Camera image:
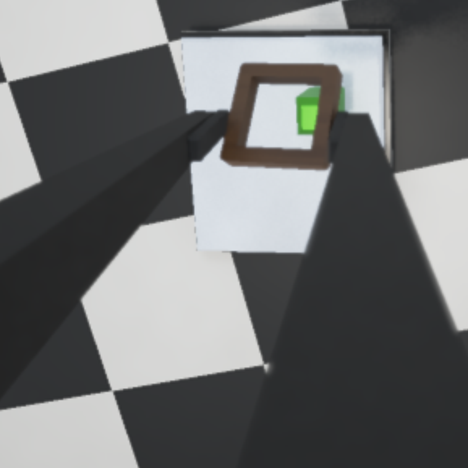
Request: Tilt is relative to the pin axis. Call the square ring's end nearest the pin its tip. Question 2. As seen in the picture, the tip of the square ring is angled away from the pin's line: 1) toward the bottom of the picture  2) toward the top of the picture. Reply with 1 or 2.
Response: 1
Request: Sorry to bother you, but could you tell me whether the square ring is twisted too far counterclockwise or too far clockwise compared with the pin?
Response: Clockwise
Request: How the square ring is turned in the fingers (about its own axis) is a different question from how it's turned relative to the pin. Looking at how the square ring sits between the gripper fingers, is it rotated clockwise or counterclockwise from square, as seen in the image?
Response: Clockwise
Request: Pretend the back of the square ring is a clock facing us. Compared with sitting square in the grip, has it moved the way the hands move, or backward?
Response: It has moved the way the hands move, 5°.
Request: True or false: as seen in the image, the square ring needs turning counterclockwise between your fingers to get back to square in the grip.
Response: True
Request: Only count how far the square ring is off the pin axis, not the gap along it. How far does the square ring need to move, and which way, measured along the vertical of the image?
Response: 8 mm toward the bottom
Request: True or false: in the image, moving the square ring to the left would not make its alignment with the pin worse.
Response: True
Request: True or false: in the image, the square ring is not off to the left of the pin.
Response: True
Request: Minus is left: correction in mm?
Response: -3 mm
